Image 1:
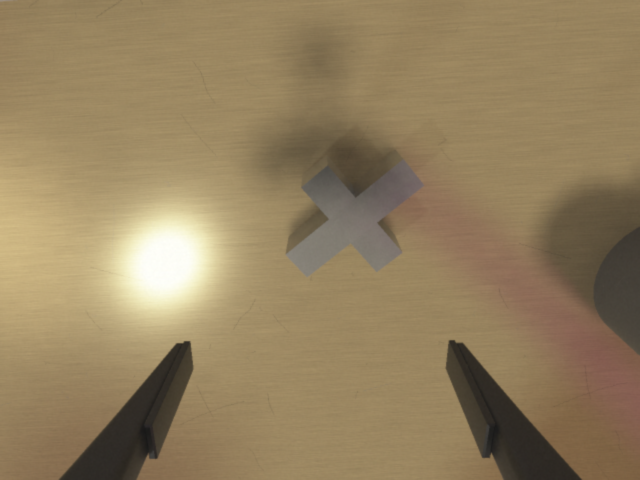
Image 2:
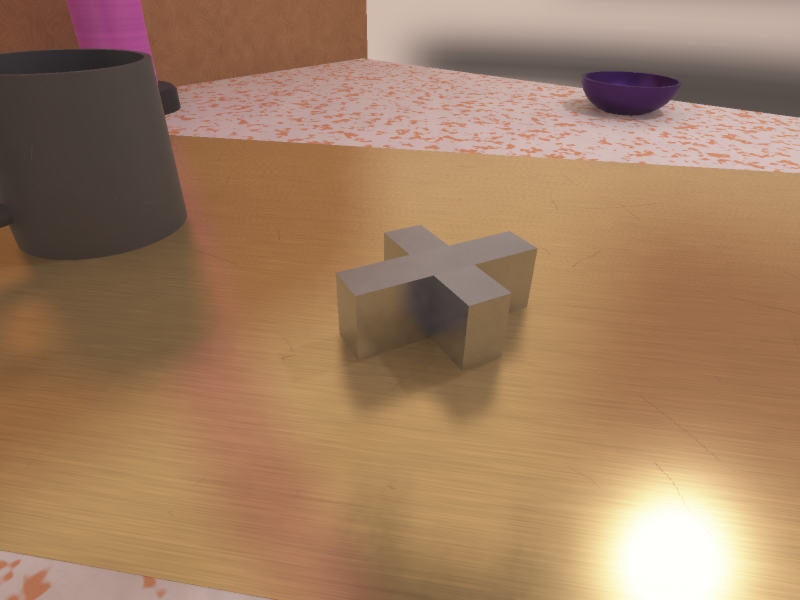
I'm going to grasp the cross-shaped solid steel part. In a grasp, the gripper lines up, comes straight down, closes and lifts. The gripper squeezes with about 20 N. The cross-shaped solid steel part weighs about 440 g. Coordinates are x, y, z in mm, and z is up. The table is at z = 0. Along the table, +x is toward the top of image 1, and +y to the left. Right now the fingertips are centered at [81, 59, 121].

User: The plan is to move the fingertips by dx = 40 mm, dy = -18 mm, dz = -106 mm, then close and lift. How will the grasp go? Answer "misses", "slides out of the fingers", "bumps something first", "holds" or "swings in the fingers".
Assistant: slides out of the fingers

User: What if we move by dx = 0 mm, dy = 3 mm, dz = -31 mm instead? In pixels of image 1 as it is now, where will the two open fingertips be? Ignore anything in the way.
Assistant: [203, 308] and [418, 308]

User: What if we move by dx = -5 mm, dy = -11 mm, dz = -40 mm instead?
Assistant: [242, 308] and [446, 307]

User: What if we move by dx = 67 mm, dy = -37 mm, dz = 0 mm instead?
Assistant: [301, 155] and [600, 154]

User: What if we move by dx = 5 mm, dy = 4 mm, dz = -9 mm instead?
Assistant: [185, 327] and [429, 327]
